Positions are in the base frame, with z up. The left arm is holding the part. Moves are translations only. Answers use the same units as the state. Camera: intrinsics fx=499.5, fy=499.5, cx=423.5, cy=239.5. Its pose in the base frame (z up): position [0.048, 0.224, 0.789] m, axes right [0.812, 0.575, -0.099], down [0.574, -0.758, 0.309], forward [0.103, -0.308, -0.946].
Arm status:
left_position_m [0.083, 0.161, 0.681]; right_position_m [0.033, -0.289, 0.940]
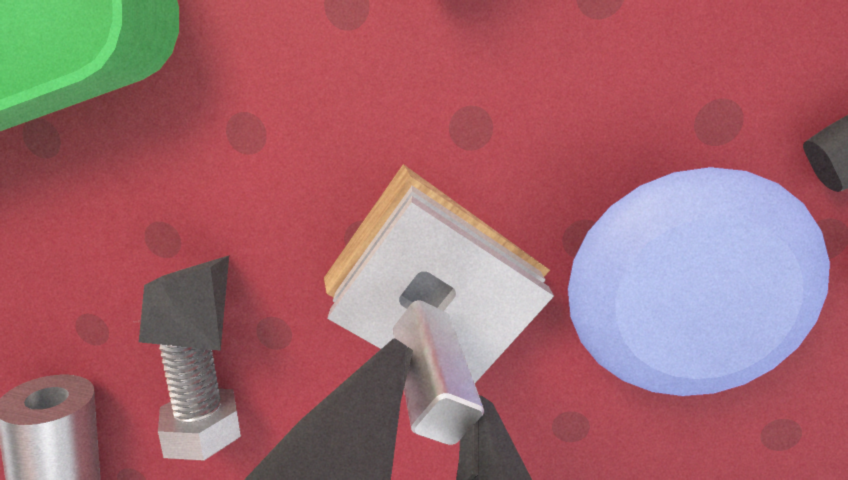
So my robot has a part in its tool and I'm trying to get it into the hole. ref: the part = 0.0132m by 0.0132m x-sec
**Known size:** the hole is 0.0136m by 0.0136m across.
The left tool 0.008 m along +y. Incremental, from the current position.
[0.000, 0.008, 0.000]
